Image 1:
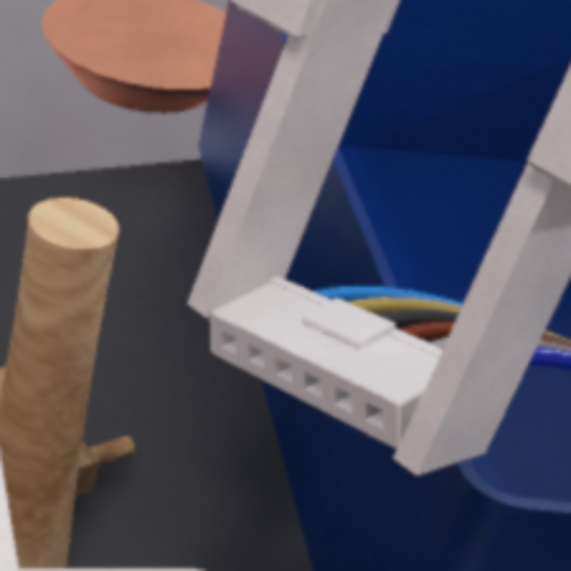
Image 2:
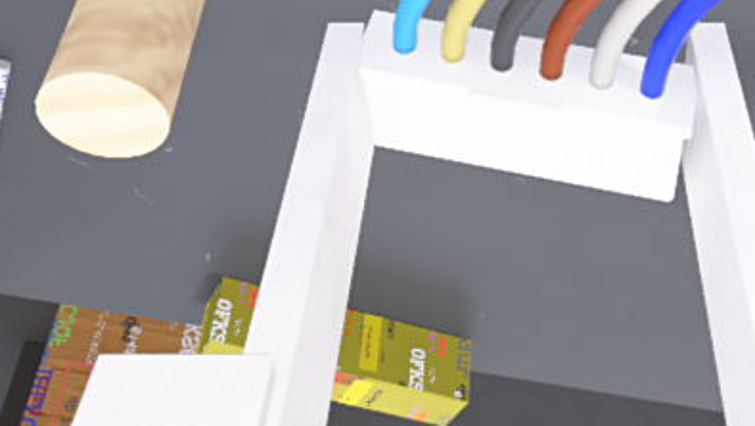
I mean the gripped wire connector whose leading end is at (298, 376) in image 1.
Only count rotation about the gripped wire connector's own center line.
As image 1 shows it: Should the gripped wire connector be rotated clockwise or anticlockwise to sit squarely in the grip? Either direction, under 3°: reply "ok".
Clockwise
